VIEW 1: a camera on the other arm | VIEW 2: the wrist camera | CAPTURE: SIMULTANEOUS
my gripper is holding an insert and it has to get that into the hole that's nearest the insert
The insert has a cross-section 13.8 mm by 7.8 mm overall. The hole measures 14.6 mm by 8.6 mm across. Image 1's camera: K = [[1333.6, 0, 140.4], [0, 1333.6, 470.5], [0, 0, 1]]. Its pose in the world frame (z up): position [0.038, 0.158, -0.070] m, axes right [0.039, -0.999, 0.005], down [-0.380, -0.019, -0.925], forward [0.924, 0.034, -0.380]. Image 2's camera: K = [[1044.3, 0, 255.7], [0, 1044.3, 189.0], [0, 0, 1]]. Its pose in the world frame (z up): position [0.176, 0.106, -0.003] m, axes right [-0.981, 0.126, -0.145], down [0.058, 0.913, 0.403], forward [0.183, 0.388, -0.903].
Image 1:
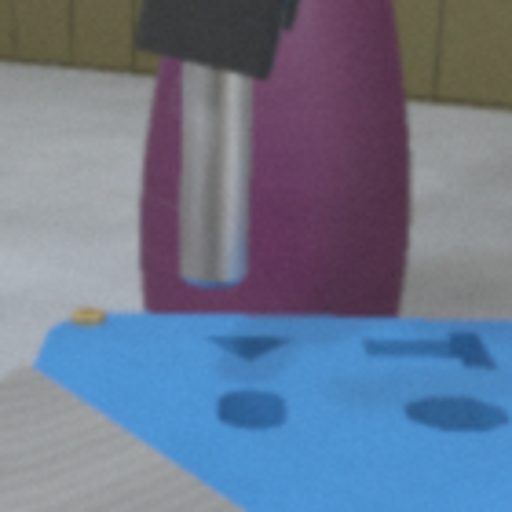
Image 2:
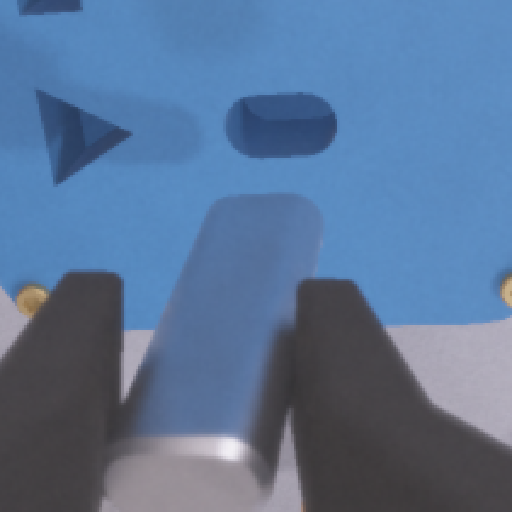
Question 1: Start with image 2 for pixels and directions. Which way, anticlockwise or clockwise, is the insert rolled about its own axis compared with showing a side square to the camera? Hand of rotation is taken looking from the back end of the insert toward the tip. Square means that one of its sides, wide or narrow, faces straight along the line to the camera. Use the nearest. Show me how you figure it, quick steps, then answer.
Across its tip, its midline runs from [215, 223] to [316, 219]
Square to the camera, that would run from [216, 206] to [314, 237]
So it's rolled about 22° anticlockwise
=> anticlockwise

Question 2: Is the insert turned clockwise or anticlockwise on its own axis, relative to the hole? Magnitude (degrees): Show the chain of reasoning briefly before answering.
Across its tip, its midline runs from [215, 223] to [316, 219]
Matched to the hole, that would run from [215, 223] to [316, 219]
So it's rolled about 0°
=> 0 degrees

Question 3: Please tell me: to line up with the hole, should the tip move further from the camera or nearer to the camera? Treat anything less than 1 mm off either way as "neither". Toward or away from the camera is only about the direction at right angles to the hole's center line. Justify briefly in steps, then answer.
Image 2: tip at [265, 221], hole at [280, 126]
Image 1: tip at [213, 274], hole at [252, 408]
Let g be the gap along the axis, d the offset away from image 2's camera, and s the offset to the right in image 2
s ≈ 1.9 mm
In image 2 it looks 10.9 mm out along the axis: 0.37 g + 0.93 d - 0.02 s = 10.9
In image 1 it looks 16.1 mm out along the axis: 0.94 g + 0.12 d - 0.31 s = 16.1
Solving: g = 17.1 mm, d = 4.9 mm
=> nearer

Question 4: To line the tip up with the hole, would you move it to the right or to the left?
left

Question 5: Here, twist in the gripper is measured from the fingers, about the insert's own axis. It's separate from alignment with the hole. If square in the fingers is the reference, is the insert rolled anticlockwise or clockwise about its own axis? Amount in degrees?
anticlockwise, 9 degrees
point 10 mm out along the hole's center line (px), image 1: [255, 332]
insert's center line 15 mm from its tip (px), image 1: [216, 149]
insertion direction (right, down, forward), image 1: [0.00, 0.92, 0.38]
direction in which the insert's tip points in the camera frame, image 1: [0.00, 0.92, 0.38]
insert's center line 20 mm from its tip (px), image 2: [237, 309]
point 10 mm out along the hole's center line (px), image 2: [269, 155]
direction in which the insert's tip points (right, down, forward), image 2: [0.14, -0.40, 0.90]
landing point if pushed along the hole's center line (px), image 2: [283, 164]
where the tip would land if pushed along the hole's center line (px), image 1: [209, 407]
